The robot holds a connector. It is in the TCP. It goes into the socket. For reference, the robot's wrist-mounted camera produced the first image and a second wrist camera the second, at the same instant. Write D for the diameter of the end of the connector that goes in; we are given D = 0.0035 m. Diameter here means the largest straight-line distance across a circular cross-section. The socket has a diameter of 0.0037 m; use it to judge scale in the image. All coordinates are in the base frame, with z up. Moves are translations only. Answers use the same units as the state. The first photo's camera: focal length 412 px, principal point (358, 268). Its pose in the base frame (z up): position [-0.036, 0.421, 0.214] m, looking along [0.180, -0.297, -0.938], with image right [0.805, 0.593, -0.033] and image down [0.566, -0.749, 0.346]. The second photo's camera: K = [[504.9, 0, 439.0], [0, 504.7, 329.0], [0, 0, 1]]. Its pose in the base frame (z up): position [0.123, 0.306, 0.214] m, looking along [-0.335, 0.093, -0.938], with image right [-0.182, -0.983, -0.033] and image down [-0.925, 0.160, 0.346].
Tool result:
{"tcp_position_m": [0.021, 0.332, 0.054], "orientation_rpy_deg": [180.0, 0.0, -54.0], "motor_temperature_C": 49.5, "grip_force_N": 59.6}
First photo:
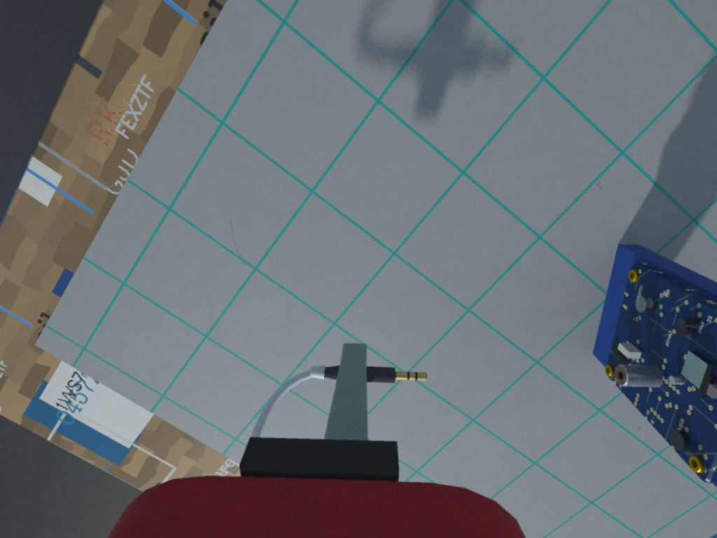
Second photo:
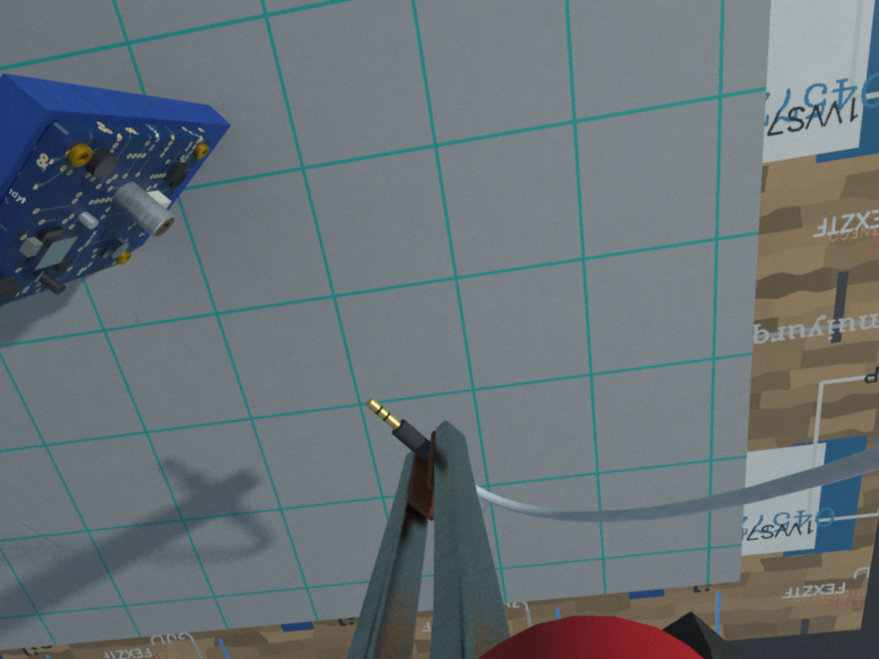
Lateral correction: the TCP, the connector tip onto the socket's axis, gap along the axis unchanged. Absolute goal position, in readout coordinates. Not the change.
[0.021, 0.332, 0.050]

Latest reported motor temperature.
49.5 C
